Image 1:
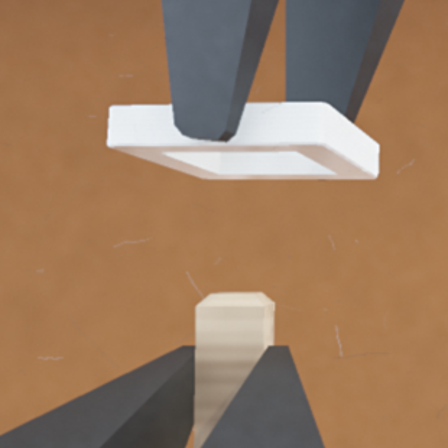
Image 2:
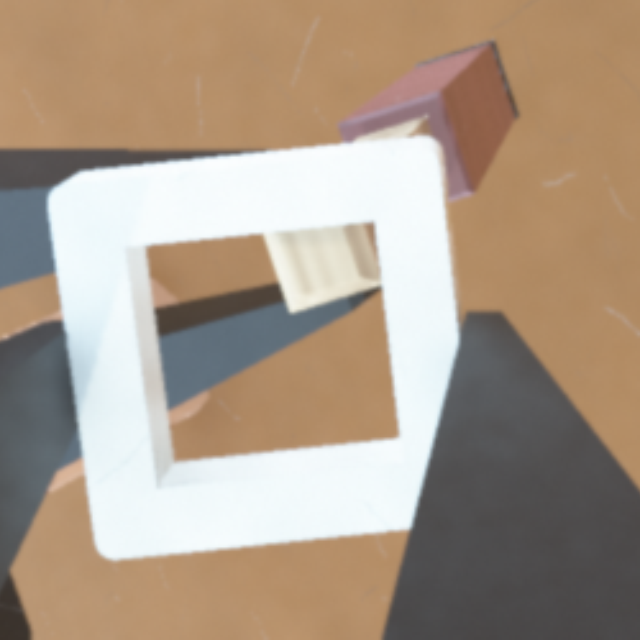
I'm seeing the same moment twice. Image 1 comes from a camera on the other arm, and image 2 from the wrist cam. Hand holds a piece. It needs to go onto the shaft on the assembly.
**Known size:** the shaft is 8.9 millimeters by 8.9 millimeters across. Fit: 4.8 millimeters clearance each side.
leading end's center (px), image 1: (254, 164)
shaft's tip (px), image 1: (236, 293)
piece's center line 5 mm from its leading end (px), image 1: (256, 128)
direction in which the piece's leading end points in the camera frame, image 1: [-0.03, 0.99, -0.11]
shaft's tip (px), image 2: (317, 255)
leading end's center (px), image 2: (277, 335)
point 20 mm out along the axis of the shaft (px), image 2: (262, 316)
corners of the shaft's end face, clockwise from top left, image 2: (276, 234), (338, 215), (359, 277), (297, 296)
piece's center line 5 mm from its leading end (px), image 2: (265, 355)
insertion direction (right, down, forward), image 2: [0.03, -0.08, 1.00]
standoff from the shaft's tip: 18 mm
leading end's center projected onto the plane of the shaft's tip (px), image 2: (324, 279)
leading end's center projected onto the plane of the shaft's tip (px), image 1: (252, 293)

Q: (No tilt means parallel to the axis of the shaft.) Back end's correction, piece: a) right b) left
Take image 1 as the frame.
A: b

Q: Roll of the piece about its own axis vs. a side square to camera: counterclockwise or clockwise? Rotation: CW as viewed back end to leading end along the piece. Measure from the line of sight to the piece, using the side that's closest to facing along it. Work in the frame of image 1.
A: clockwise

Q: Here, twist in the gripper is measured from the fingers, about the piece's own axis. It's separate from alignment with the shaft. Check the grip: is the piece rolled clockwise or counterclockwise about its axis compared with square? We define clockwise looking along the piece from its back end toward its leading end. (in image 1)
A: counterclockwise

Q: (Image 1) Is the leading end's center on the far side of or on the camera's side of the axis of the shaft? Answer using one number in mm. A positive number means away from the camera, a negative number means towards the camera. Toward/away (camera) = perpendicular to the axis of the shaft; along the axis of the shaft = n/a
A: -1

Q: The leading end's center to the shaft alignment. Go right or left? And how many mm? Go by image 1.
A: 2 mm left

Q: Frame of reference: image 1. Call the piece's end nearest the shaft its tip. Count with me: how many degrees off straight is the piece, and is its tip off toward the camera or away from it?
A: 1.9 degrees, toward the camera.

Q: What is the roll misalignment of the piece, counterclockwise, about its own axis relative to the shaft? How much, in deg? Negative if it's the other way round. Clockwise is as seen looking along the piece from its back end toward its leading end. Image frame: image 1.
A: -12.1

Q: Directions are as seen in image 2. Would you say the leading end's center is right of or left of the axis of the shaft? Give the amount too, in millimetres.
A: 1 mm right

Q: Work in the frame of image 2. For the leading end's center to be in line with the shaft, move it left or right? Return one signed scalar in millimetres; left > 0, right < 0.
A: 1
